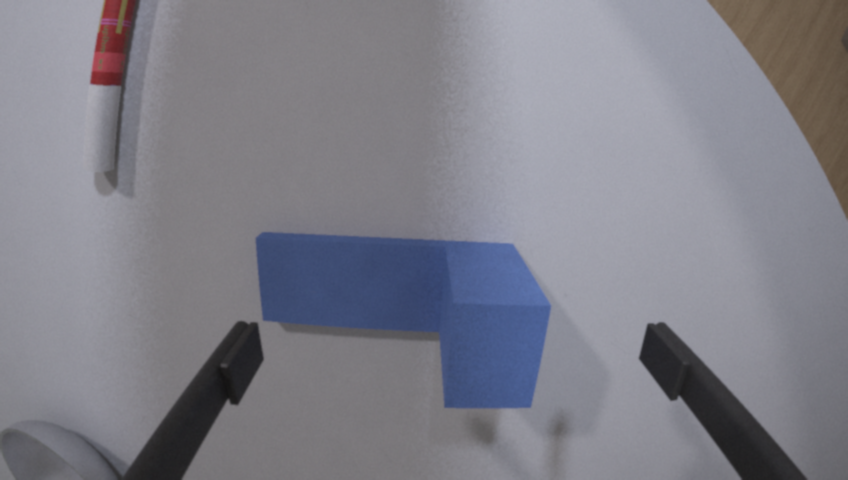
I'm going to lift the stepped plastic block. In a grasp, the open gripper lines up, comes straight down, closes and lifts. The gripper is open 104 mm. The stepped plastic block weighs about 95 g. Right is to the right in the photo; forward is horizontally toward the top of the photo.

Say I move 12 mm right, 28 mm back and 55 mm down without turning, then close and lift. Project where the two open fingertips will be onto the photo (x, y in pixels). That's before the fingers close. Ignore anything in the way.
(344, 334) and (597, 333)

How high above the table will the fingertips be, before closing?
29 mm

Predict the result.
It's held firmly, and lifts cleanly.
